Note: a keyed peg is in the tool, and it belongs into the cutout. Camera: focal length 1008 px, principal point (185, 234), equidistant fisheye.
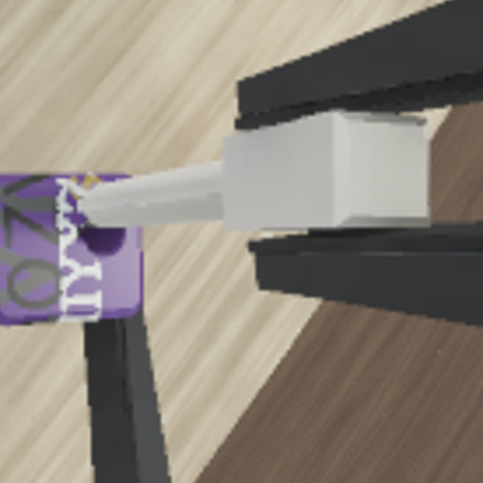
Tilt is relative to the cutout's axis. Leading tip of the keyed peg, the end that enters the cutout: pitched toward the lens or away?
Away
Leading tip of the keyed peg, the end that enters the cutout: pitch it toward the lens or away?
Toward the lens
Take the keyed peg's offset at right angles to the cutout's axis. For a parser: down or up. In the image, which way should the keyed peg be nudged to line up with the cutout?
down
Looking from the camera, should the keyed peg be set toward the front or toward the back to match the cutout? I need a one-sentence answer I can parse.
It should be set toward the back.
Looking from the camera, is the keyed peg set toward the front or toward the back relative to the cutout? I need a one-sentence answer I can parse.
It is set toward the front.
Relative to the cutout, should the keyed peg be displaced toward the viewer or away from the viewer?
Away from the viewer
